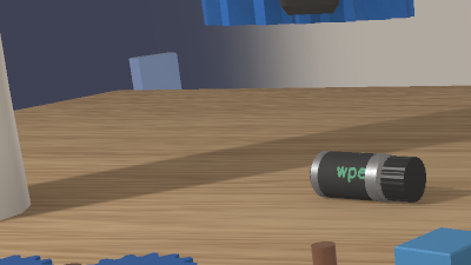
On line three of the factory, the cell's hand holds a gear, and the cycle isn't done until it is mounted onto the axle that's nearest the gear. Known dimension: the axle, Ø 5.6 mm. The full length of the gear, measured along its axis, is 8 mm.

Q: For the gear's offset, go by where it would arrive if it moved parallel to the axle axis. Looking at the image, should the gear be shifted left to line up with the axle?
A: Yes

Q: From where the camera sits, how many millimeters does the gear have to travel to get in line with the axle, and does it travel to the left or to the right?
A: 2.3 mm, to the left
